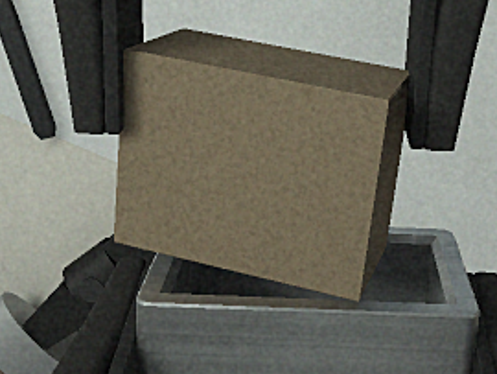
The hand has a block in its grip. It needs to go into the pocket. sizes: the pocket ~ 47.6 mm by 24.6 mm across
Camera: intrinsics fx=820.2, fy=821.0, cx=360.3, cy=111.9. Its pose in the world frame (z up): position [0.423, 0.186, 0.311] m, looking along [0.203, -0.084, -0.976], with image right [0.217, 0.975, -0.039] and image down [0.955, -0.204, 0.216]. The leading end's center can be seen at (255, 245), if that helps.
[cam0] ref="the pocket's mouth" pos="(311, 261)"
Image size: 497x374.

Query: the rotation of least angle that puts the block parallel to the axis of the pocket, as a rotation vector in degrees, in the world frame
[0, 0, 4]

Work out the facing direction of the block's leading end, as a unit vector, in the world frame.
[0.94, -0.35, -0.07]

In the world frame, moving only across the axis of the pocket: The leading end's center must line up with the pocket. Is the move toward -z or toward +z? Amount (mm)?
1.1 mm +z

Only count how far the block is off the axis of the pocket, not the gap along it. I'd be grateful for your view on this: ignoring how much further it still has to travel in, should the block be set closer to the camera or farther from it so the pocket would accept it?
closer

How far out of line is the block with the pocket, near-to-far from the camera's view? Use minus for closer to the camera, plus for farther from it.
+2.3 mm

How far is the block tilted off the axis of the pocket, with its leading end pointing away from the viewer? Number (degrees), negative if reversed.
+1

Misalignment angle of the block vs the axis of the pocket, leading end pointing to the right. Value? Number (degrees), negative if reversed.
-4

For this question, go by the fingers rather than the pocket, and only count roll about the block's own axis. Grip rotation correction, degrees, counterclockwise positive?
+15°

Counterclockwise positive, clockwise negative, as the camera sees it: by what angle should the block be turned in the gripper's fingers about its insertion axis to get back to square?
15°

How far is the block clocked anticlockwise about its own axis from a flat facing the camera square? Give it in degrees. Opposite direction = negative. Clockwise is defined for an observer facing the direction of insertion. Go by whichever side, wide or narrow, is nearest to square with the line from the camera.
-18

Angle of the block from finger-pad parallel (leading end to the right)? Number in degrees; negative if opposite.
-4

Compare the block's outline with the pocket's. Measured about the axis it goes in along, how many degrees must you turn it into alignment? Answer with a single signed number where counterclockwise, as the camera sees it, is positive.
+15 degrees
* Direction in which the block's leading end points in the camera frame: [-0.13, 0.95, 0.29]
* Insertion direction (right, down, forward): [-0.06, 0.96, 0.28]
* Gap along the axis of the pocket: 1.8 mm
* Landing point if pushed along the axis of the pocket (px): (255, 254)
